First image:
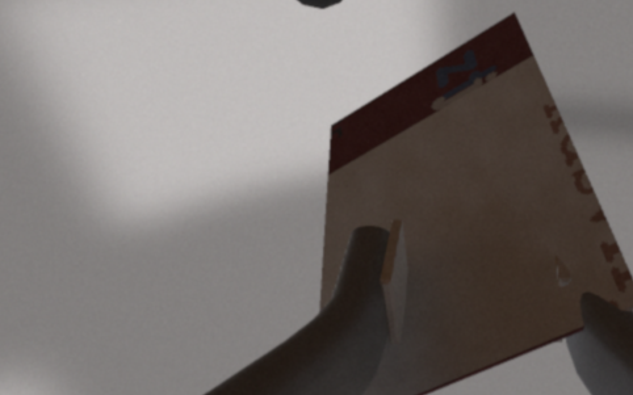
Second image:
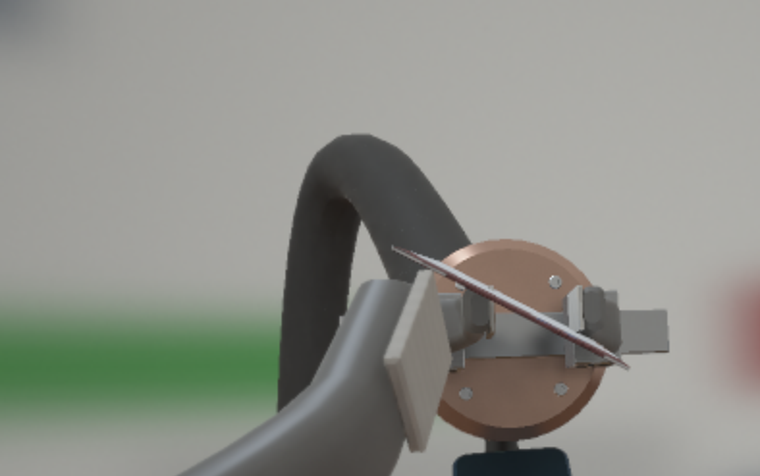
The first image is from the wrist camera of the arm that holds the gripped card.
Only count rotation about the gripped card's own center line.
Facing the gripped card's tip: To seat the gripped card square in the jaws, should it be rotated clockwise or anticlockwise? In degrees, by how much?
28° anticlockwise

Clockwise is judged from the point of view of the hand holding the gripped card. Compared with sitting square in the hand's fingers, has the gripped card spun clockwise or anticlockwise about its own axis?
Anticlockwise

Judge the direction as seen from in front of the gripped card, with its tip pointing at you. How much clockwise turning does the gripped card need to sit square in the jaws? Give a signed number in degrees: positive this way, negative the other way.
-28
